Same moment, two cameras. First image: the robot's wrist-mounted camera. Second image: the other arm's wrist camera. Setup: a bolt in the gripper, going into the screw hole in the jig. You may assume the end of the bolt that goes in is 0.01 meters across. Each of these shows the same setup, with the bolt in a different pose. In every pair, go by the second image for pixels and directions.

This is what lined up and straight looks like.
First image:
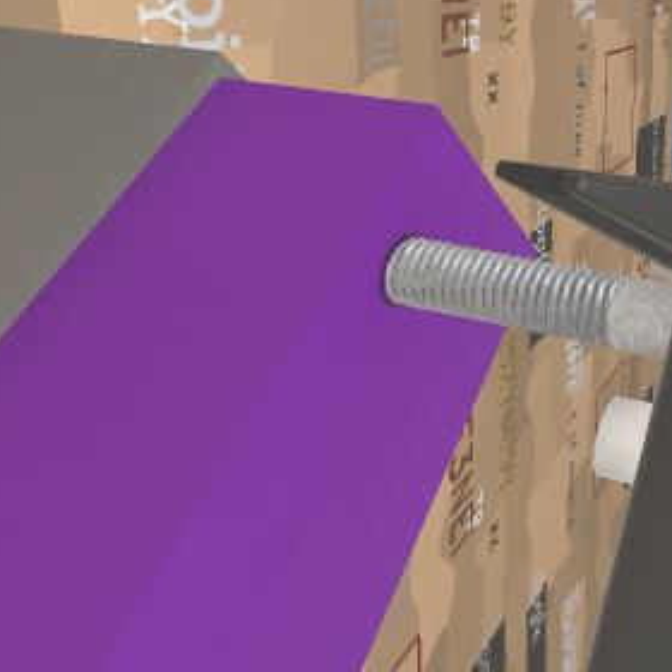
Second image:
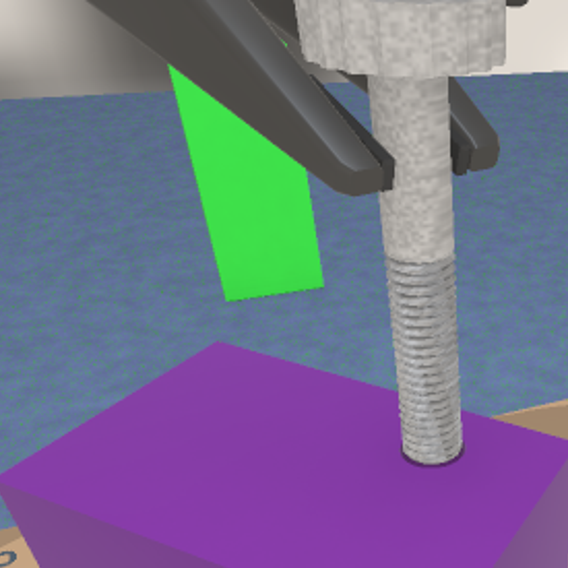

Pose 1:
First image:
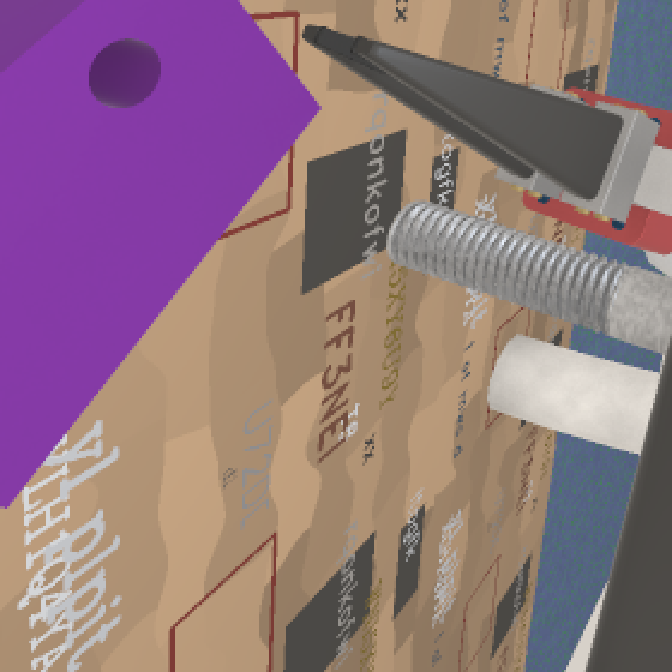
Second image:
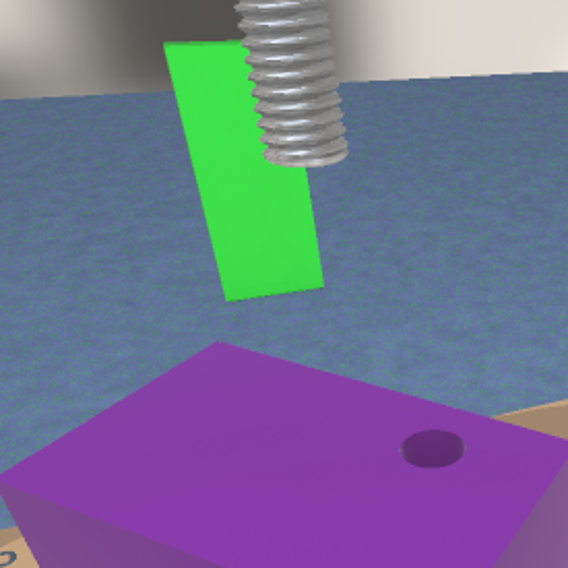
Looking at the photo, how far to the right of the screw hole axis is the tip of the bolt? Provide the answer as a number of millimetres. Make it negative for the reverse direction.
-12.8

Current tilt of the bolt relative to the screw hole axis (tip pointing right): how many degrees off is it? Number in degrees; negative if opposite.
+1

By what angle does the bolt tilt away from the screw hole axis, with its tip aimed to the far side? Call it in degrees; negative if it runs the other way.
-2
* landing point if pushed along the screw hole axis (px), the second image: (355, 478)

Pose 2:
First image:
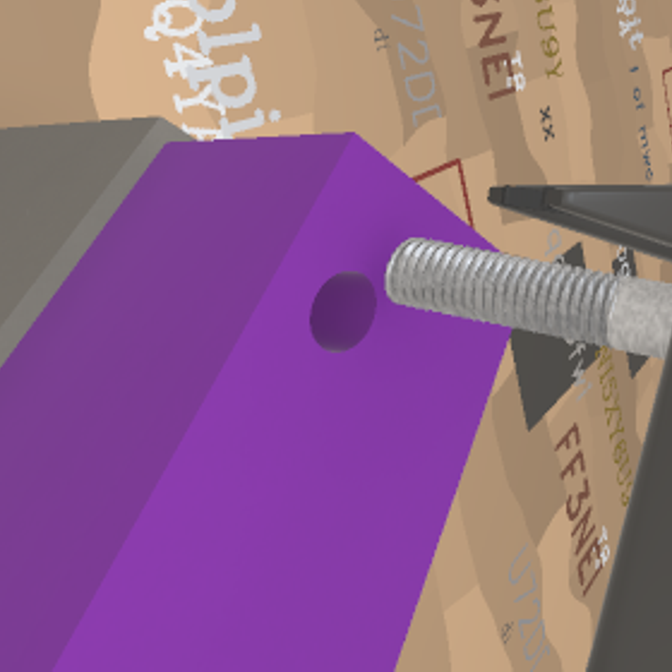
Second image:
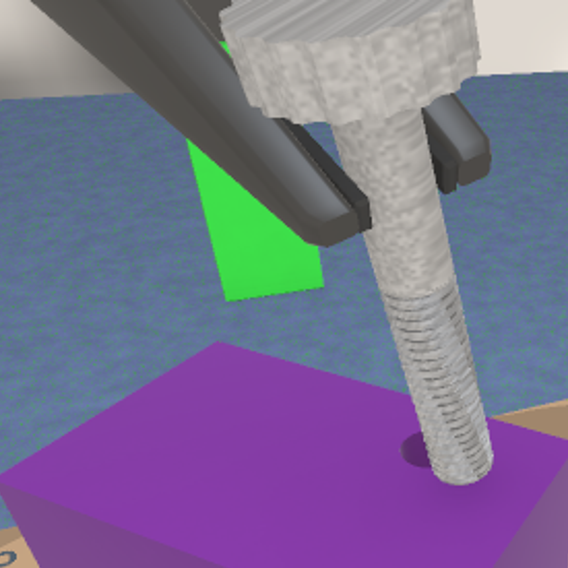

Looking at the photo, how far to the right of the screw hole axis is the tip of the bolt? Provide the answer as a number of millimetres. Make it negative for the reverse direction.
+4.8

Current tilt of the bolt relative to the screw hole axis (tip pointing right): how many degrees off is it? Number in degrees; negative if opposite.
+9

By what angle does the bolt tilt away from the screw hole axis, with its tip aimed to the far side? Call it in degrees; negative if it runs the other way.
+8
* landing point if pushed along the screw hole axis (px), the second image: (463, 477)
